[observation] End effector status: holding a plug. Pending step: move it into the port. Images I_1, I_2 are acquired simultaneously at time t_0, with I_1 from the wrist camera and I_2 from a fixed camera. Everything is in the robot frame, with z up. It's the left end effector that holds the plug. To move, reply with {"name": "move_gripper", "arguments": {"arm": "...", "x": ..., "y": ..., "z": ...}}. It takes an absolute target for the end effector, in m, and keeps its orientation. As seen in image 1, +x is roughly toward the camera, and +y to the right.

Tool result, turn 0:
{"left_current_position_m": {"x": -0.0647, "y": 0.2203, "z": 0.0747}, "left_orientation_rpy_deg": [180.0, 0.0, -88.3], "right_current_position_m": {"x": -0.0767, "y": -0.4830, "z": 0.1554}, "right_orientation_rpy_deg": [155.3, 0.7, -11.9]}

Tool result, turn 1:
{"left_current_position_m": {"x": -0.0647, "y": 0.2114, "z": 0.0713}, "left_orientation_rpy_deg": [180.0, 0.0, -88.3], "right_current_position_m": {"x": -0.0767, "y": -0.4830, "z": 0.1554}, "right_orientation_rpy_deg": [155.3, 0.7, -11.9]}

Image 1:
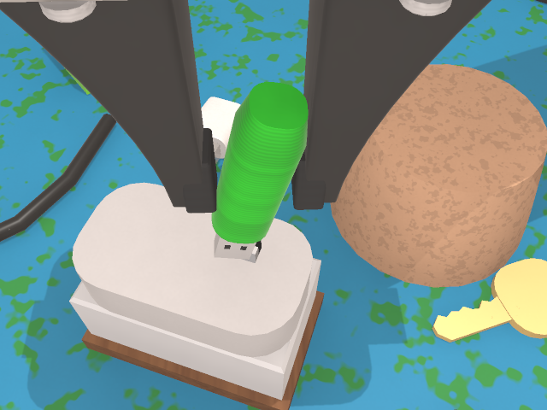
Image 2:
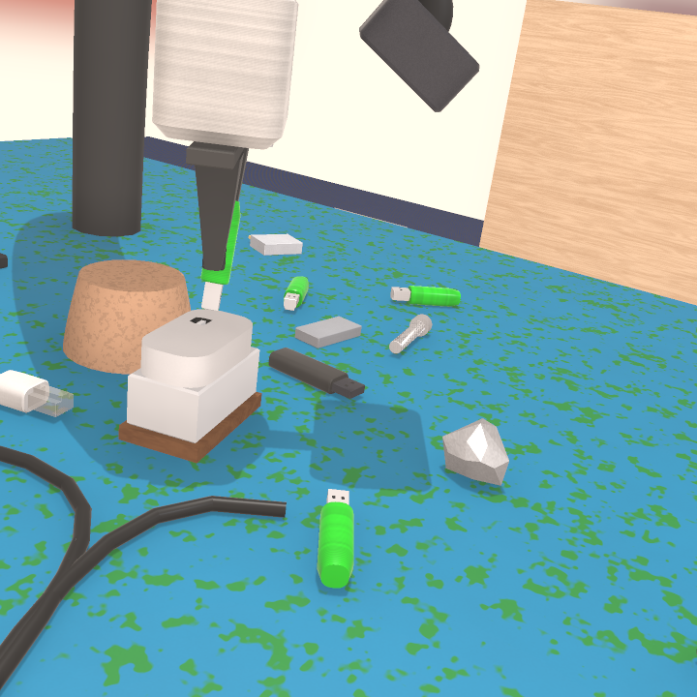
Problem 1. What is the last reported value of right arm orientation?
[155.3, 0.7, -11.9]
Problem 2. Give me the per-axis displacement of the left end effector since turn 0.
{"x": 0.0000, "y": -0.0089, "z": -0.0034}
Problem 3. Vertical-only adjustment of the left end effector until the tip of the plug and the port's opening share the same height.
{"name": "move_gripper", "arguments": {"arm": "left", "x": -0.0647, "y": 0.2114, "z": 0.0640}}
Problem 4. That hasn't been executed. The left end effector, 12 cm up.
{"name": "move_gripper", "arguments": {"arm": "left", "x": -0.0647, "y": 0.2114, "z": 0.1913}}
